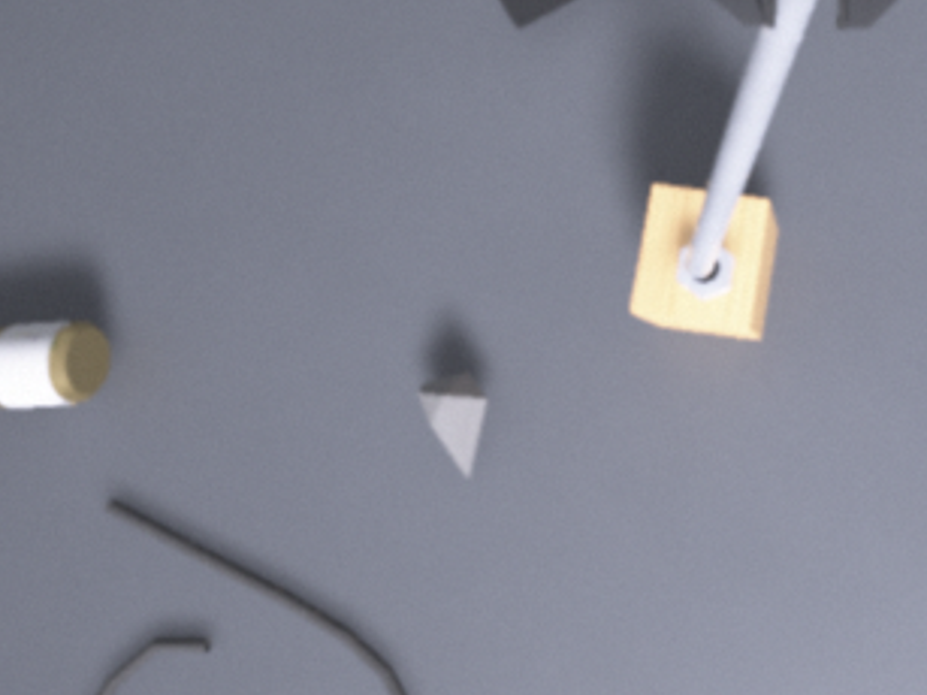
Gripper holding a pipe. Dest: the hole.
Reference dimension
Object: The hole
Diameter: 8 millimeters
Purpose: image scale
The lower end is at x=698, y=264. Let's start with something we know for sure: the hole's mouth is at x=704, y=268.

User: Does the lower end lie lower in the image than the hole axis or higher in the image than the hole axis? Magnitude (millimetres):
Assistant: 1 mm lower

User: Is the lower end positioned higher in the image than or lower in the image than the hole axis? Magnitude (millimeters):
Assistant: 1 mm lower

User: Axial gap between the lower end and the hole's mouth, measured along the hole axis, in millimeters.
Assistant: Hard to tell from nearly end-on: roughly 0 to 17 mm. A look from the side would settle it.

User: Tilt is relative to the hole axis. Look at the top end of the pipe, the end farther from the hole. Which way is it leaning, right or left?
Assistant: Right

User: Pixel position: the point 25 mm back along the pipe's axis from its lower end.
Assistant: x=711, y=227

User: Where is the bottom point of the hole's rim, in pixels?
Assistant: x=704, y=283

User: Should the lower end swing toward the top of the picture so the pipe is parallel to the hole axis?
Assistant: Yes

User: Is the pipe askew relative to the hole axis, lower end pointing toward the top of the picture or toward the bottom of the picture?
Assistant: Down

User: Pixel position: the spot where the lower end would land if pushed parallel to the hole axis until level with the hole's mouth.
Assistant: x=704, y=271
